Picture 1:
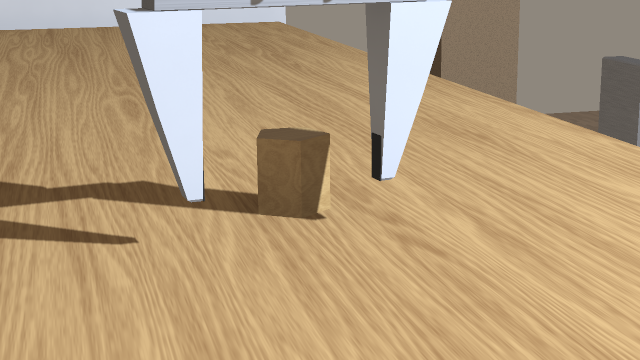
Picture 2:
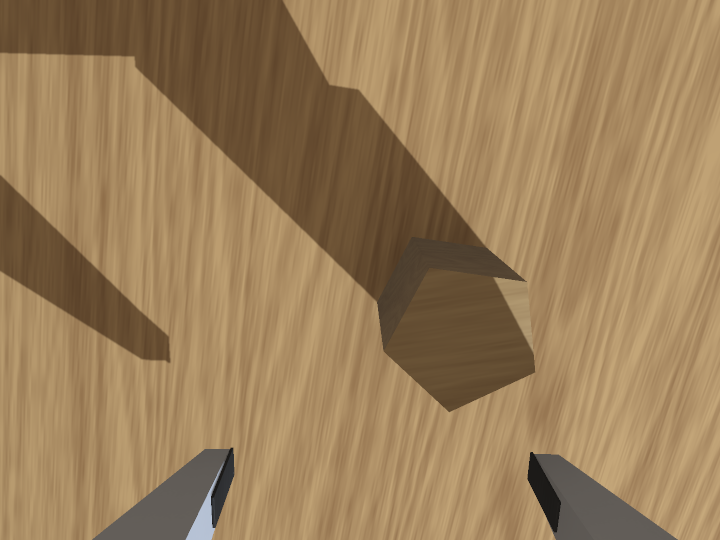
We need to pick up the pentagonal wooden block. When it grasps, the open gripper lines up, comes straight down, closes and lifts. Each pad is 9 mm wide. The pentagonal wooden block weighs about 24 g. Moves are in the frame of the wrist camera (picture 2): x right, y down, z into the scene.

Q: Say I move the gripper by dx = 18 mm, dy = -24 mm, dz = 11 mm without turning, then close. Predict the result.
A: It slips out as the fingers close.
